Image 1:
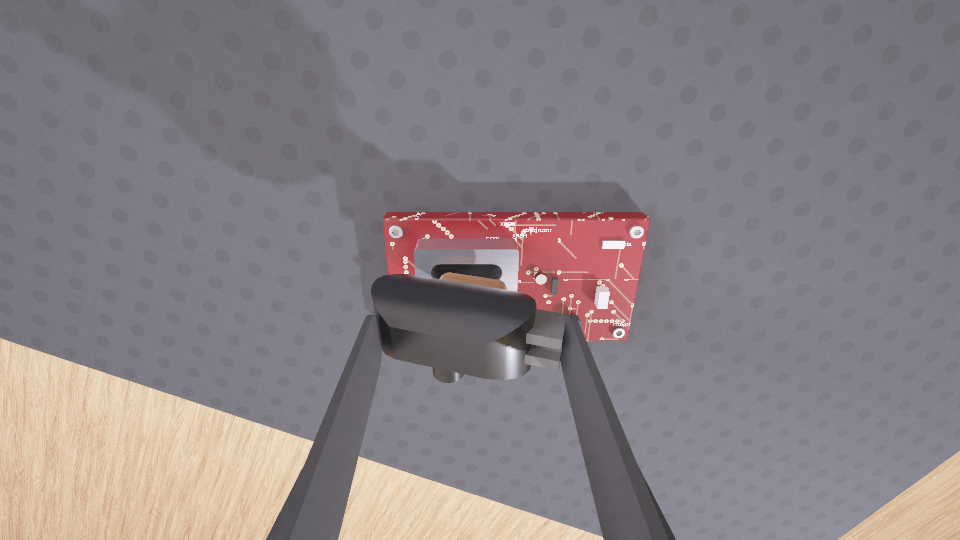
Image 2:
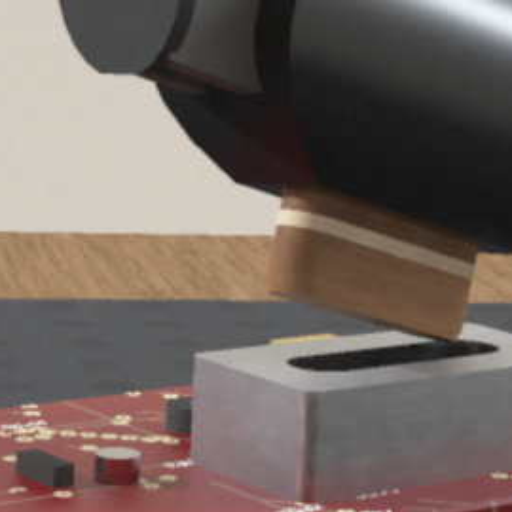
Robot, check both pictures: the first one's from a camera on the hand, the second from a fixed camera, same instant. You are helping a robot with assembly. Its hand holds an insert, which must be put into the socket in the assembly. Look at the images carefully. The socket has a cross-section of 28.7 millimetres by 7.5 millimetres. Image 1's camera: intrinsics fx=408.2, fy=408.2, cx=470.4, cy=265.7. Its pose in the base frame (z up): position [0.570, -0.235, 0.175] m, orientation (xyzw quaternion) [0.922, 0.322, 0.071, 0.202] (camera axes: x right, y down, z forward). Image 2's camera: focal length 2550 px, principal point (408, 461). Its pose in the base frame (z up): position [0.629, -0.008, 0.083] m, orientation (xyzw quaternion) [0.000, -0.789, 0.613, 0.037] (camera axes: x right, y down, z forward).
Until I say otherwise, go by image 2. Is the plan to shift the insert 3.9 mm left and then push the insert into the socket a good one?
Not yet. That move goes the wrong way. Tilt the insert's tail end 8° left and 17° to the near side, pivoting on its leading end. Shift the insert 3.9 mm right. Then guide it straight in.
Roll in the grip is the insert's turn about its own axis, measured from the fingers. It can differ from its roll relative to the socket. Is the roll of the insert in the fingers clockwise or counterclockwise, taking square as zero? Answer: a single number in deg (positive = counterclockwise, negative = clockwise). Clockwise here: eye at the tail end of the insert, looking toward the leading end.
1
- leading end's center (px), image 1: (474, 283)
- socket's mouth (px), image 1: (466, 273)
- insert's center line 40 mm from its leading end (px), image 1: (439, 348)
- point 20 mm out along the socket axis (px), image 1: (466, 296)
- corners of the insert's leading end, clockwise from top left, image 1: (443, 271), (506, 280), (505, 294), (444, 284)
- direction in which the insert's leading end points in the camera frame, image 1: [0.29, -0.51, 0.81]
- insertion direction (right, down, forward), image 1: [0.00, -0.42, 0.91]
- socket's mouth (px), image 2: (395, 355)
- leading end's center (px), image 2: (363, 317)
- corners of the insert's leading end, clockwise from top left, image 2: (257, 290), (296, 293), (465, 343), (426, 339)
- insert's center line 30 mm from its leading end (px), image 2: (415, 62)
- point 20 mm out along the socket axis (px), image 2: (405, 181)
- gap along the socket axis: 4.2 mm
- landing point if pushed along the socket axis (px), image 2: (361, 353)
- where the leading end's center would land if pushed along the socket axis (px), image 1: (474, 278)
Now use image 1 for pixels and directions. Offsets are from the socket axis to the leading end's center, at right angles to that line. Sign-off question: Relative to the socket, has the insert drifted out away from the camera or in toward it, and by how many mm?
Out away from the camera, 2.3 mm
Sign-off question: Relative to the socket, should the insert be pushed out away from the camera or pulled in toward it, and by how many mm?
In toward the camera, 2.3 mm
